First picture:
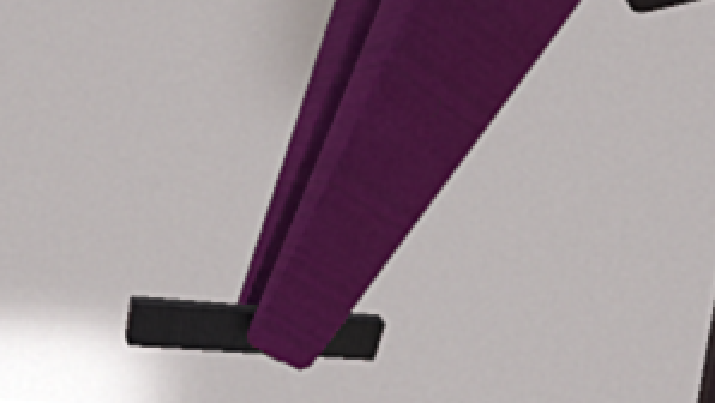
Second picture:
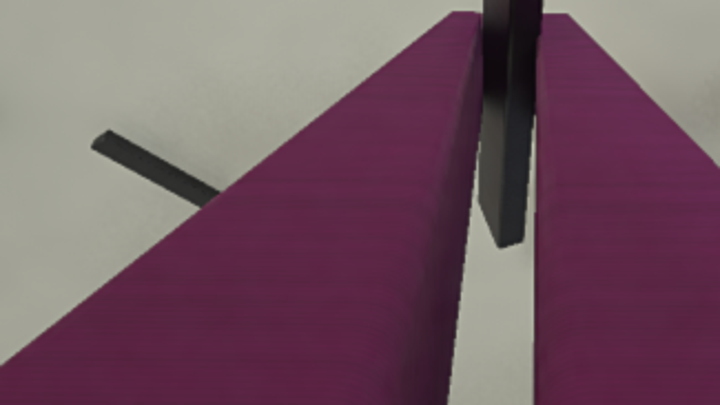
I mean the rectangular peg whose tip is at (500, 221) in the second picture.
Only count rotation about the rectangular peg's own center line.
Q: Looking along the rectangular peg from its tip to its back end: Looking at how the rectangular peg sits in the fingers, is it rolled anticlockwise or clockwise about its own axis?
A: Clockwise
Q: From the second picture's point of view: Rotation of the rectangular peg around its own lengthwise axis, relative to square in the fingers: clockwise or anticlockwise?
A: Anticlockwise
